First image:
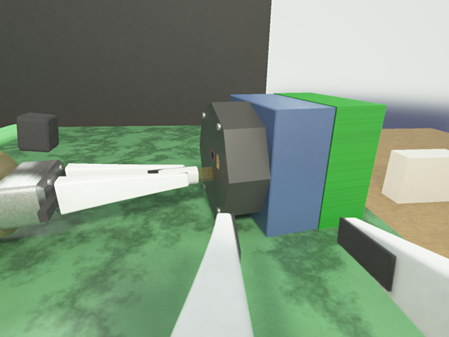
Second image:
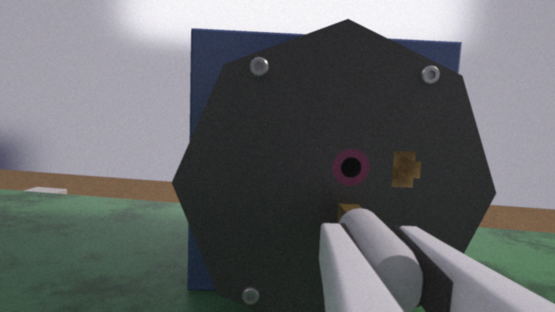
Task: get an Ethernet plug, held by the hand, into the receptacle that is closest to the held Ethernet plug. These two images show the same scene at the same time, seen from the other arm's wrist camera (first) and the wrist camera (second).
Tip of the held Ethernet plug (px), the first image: [212, 173]
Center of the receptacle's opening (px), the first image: [212, 173]
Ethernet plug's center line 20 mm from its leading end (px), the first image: [192, 175]
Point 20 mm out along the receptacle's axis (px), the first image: [192, 175]
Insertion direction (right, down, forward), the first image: [0.96, -0.09, 0.27]
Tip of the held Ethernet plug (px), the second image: [347, 220]
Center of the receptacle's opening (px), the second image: [347, 221]
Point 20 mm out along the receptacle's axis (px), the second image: [361, 240]
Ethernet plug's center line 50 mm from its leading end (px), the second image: [395, 285]
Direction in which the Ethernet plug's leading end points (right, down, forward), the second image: [-0.04, -0.13, 0.99]
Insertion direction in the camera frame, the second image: [-0.04, -0.14, 0.99]
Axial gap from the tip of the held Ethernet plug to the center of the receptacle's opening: 0.2 mm
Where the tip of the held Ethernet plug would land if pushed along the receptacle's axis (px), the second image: [347, 220]
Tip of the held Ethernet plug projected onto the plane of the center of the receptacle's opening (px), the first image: [212, 173]

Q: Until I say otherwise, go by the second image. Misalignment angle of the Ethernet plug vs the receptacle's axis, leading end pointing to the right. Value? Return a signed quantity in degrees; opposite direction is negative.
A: 0
